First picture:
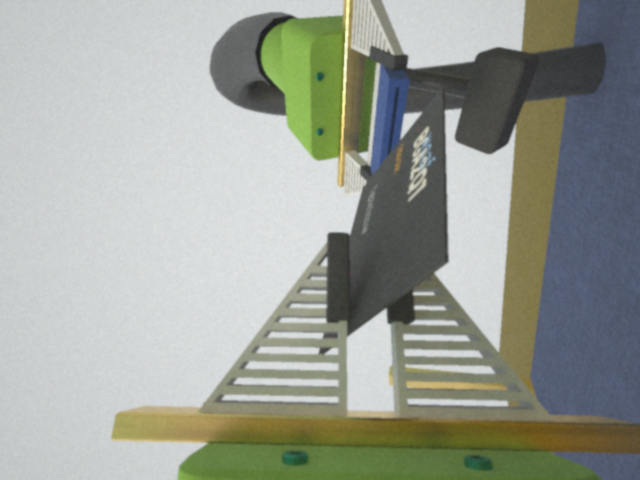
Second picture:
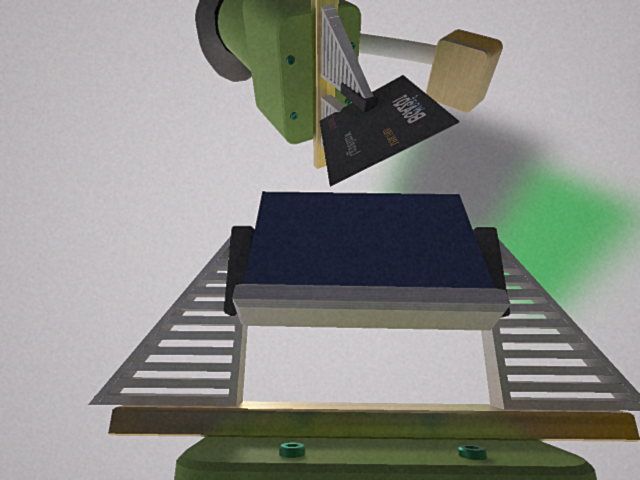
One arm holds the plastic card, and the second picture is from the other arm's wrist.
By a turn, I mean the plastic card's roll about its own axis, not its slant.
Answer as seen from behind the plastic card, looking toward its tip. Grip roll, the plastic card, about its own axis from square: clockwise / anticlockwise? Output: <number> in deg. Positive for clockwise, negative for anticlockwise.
27
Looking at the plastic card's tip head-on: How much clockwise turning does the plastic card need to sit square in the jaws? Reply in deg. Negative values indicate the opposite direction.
27
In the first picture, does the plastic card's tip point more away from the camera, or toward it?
away
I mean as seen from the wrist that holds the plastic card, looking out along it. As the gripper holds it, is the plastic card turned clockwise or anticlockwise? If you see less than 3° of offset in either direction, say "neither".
clockwise
